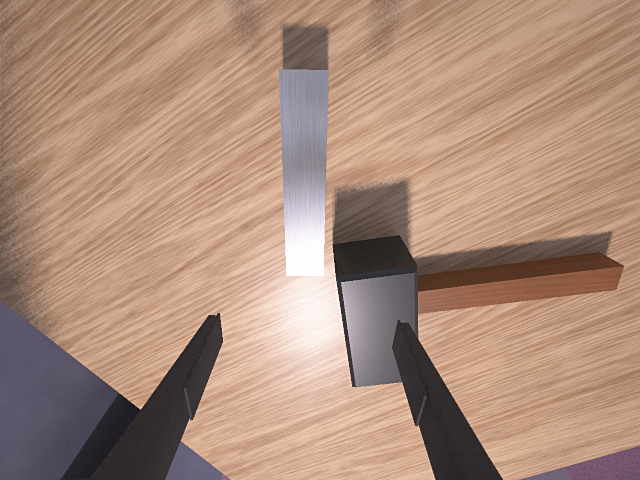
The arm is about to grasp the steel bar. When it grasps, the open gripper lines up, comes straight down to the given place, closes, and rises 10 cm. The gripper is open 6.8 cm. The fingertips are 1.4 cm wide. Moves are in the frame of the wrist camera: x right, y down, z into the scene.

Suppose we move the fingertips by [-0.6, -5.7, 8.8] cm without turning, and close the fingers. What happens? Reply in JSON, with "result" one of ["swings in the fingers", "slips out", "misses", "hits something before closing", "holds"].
{"result": "holds"}

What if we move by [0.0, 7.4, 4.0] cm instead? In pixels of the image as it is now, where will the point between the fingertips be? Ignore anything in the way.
[311, 447]

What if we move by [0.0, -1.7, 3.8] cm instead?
[311, 276]

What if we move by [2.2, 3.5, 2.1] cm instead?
[358, 393]

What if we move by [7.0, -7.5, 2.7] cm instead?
[456, 159]
